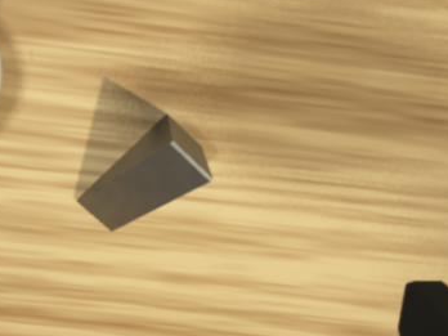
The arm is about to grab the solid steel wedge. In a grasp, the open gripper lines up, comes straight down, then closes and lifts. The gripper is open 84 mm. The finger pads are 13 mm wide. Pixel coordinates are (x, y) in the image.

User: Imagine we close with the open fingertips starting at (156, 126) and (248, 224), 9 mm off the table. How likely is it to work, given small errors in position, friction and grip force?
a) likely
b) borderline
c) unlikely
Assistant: b
